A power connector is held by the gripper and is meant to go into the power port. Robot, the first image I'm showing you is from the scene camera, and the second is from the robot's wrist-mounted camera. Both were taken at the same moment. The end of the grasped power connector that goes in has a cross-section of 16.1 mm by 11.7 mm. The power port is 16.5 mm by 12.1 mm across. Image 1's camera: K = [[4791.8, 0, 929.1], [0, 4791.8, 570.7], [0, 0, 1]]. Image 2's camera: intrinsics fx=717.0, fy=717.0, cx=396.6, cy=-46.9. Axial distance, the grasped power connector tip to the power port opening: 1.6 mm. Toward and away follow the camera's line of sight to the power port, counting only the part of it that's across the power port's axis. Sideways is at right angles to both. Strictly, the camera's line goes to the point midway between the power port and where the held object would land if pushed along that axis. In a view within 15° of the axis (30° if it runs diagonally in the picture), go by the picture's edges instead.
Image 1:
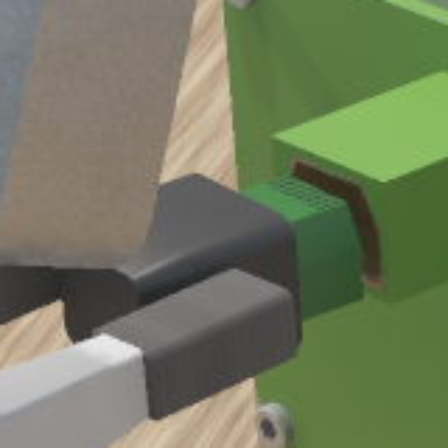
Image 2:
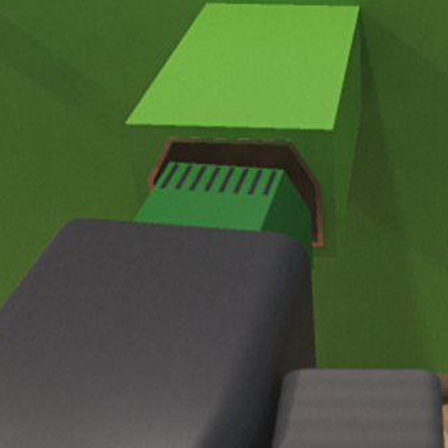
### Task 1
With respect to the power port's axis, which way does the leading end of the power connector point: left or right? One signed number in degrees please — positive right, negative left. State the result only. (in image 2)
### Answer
3
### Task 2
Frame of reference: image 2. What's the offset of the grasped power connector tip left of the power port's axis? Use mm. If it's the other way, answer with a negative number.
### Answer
0
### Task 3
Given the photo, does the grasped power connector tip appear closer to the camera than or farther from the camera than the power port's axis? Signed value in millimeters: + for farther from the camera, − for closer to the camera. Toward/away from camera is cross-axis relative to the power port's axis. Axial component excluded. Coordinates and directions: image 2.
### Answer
1
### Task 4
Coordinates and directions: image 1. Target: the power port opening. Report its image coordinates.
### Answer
(331, 220)
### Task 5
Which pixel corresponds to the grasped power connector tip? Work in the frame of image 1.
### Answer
(321, 233)
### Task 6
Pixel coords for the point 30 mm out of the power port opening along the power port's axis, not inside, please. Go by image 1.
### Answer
(133, 299)
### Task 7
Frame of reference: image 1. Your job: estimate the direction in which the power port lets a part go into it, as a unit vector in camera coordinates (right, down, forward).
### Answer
[0.68, -0.35, 0.64]
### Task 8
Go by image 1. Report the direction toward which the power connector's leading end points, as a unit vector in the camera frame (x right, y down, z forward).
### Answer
[0.72, -0.32, 0.61]
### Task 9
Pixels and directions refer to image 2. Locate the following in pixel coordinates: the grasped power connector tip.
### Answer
(232, 213)
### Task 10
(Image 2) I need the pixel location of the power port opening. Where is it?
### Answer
(234, 192)
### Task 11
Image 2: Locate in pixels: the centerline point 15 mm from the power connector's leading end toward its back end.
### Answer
(173, 342)
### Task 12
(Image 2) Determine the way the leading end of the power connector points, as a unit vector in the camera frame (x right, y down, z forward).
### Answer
[0.10, -0.36, 0.93]
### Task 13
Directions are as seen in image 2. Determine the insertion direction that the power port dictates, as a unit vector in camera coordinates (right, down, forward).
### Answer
[0.05, -0.37, 0.93]
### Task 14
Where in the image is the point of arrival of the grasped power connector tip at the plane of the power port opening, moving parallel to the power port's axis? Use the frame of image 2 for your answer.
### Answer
(236, 202)
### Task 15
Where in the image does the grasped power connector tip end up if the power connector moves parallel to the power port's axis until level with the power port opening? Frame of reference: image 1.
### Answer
(332, 229)
